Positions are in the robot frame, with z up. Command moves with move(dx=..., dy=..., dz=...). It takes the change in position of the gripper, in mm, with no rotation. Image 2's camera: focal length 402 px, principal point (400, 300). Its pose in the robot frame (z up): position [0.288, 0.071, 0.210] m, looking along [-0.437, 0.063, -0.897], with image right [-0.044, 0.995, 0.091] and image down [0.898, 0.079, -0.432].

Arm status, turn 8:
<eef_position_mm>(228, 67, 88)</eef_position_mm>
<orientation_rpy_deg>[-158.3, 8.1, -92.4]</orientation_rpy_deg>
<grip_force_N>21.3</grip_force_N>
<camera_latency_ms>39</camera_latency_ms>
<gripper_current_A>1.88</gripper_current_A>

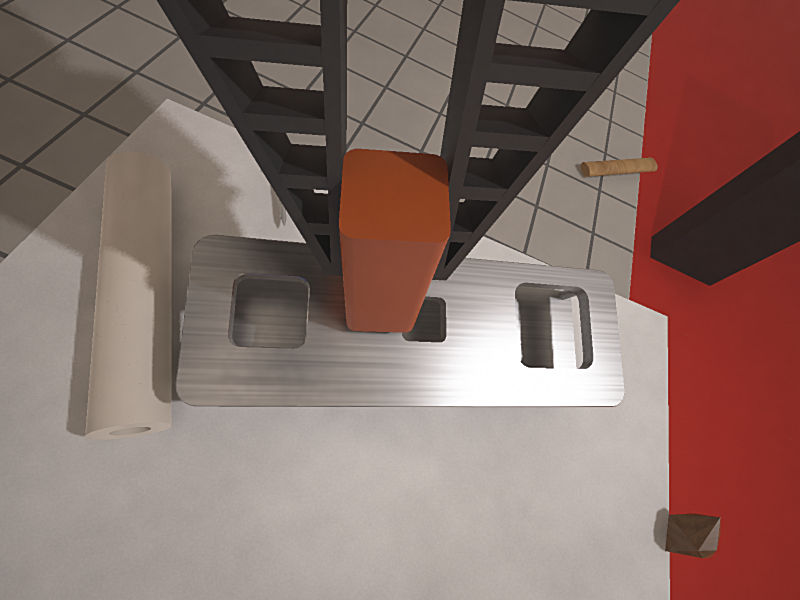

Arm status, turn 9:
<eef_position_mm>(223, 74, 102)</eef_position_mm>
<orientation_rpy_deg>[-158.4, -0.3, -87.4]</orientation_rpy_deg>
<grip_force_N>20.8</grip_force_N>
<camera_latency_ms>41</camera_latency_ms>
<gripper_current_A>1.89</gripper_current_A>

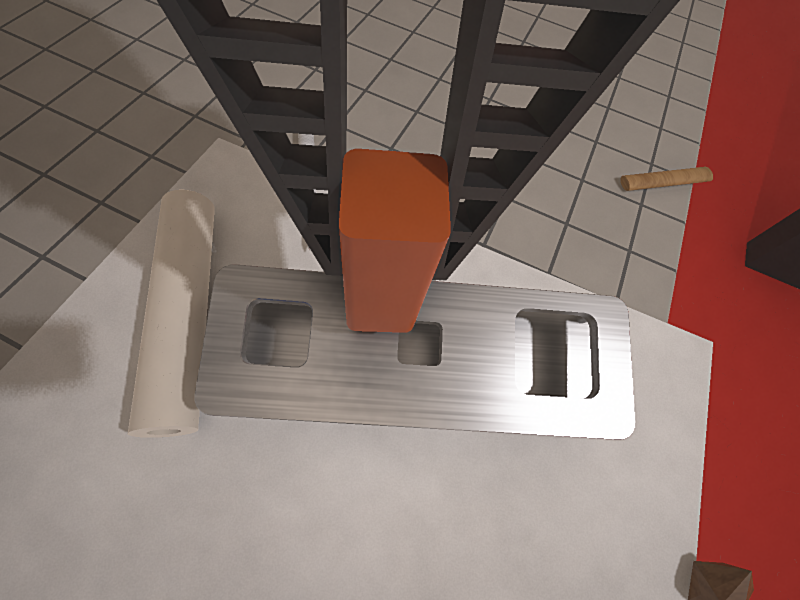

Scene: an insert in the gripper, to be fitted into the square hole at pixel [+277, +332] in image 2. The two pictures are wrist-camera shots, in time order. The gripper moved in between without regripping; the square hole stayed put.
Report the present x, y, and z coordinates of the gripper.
(223, 74, 102)
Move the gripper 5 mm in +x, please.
move(dx=5, dy=0, dz=0)
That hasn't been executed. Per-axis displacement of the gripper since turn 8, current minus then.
(-5, 7, 14)
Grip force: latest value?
20.8 N
